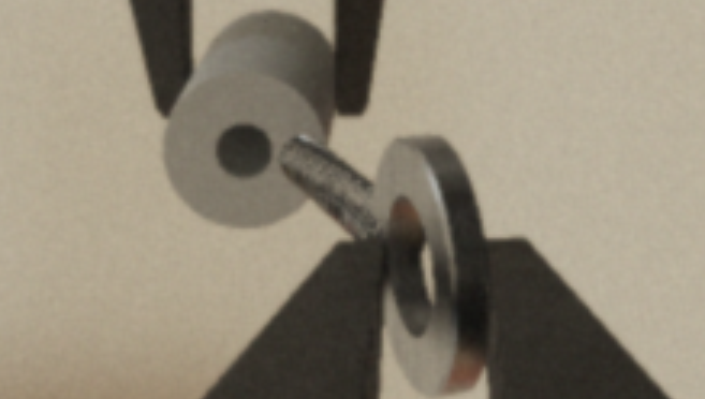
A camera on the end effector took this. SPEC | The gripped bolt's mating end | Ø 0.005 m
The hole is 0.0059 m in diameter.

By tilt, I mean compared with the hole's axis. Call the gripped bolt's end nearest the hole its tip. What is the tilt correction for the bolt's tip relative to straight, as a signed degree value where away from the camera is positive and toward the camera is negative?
-11°

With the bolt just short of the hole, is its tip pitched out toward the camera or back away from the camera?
Back away from the camera

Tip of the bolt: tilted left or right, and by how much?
Left by 17°

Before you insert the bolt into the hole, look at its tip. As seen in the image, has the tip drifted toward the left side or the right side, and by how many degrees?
The left side, 17 degrees

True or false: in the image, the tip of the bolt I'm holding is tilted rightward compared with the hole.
False

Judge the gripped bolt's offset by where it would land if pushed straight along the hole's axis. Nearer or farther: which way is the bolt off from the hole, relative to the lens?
Nearer

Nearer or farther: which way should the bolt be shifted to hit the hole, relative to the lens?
Farther

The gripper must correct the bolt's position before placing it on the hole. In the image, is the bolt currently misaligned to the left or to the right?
To the right

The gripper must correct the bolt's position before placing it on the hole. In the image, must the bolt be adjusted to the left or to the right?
To the left

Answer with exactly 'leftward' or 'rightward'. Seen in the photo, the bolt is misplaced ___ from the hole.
rightward
